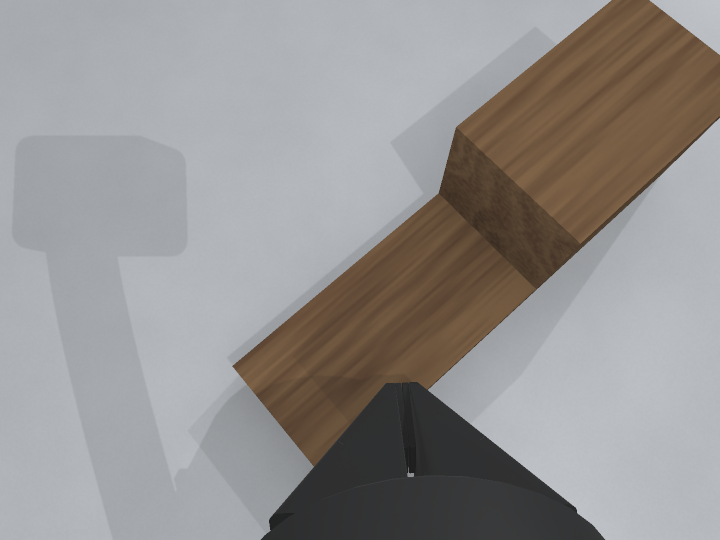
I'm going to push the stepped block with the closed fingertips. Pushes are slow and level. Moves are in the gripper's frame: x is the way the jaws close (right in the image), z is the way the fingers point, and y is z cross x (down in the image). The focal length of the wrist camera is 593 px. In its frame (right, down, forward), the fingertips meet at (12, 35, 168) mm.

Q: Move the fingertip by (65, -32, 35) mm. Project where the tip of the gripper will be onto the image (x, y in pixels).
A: (605, 231)

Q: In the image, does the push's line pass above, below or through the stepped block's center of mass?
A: Below it

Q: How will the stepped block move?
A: It slides, and turns counterclockwise by about 15° (seen from above).

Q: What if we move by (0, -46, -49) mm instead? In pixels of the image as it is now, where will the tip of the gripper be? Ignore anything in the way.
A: (423, 381)

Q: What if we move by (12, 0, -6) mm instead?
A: (447, 409)

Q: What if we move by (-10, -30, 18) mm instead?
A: (363, 271)

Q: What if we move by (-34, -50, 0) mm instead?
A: (261, 241)
